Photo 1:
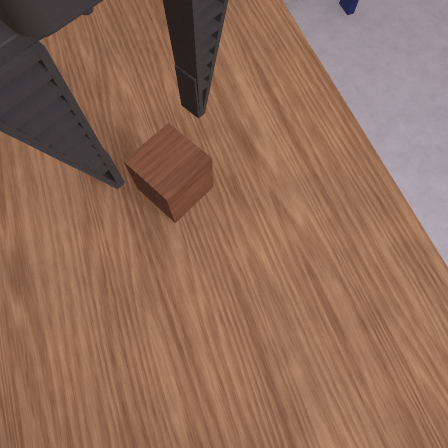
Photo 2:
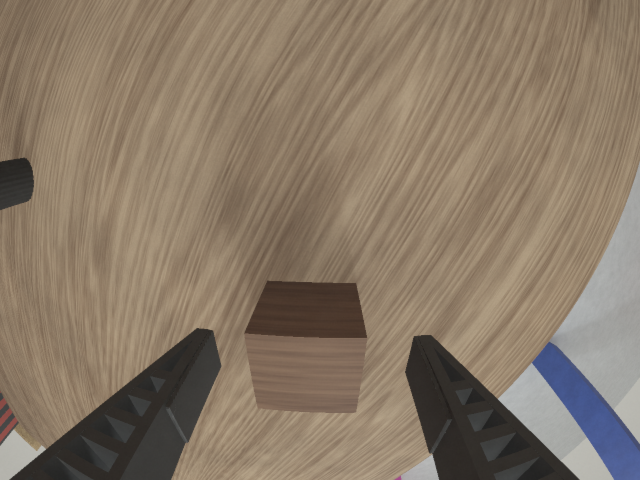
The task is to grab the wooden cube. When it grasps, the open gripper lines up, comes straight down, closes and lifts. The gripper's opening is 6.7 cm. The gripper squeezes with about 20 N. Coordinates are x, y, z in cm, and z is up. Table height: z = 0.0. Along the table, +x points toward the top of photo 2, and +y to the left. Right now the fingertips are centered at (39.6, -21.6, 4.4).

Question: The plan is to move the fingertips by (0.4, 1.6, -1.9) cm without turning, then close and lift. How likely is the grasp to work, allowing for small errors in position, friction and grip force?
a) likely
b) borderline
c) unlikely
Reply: b

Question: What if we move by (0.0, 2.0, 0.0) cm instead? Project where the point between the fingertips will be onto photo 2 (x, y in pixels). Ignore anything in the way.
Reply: (254, 353)
